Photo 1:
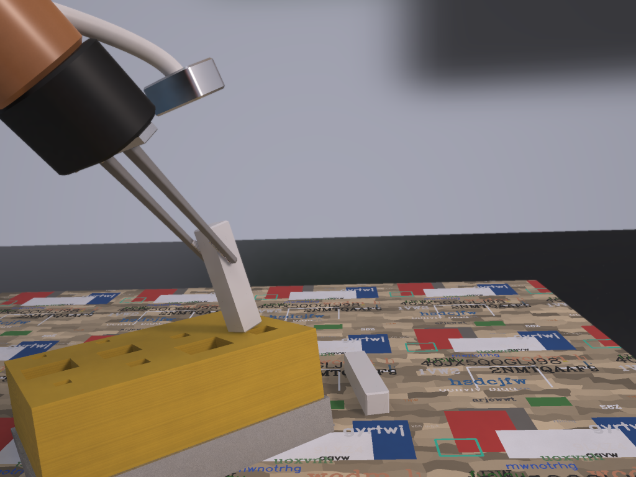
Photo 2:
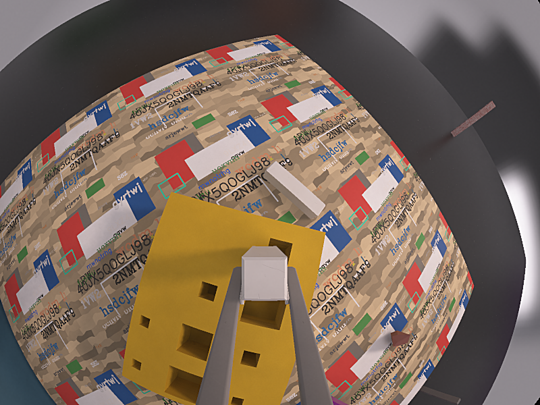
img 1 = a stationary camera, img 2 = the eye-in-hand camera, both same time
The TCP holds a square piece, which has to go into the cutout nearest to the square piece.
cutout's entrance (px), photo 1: (261, 329)
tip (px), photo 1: (245, 327)
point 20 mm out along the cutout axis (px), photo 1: (258, 304)
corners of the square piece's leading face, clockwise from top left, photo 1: (230, 332), (246, 322), (260, 323), (245, 332)
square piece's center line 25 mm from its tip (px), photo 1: (235, 298)
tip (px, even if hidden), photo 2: (264, 257)
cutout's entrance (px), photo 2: (278, 251)
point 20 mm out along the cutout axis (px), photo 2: (282, 248)
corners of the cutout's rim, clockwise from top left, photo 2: (270, 237), (292, 243), (287, 265), (264, 260)
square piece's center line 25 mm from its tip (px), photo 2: (264, 261)
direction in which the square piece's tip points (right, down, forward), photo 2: [0.00, 0.16, 0.99]
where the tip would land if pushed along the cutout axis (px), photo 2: (264, 258)
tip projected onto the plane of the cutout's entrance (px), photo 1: (245, 330)

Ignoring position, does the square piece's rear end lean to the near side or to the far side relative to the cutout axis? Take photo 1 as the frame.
near side

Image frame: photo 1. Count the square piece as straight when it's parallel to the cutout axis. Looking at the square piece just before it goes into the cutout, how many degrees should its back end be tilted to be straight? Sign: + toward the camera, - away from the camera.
-5.2°

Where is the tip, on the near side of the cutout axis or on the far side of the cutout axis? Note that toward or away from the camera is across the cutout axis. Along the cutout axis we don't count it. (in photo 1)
far side

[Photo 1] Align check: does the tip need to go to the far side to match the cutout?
no

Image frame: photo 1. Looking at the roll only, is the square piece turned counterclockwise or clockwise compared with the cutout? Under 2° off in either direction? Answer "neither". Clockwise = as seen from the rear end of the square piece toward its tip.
counterclockwise

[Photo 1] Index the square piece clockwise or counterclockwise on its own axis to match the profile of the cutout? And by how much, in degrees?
14.6° clockwise

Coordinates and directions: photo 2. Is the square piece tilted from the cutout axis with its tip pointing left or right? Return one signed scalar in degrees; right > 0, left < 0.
3.0

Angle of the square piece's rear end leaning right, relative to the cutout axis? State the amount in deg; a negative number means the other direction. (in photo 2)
-3.0
